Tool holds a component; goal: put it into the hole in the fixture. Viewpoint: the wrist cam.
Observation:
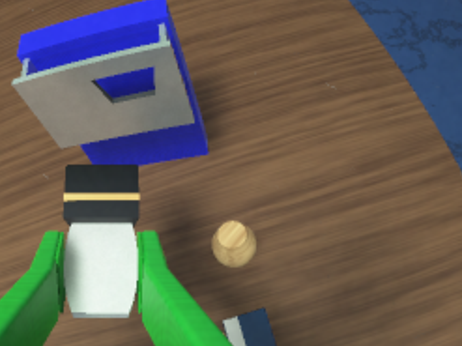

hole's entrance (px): [127, 86]
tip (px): [102, 175]
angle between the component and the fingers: 37°
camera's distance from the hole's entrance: 22.7 cm
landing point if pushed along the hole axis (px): [104, 76]
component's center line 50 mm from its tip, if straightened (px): [100, 295]
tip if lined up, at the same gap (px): [129, 184]
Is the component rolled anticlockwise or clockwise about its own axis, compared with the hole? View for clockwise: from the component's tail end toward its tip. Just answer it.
clockwise
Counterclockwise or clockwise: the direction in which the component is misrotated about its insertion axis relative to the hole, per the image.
clockwise
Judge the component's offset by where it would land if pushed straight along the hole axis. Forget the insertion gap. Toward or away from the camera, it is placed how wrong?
Too much toward the camera
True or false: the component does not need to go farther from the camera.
False
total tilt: 0°
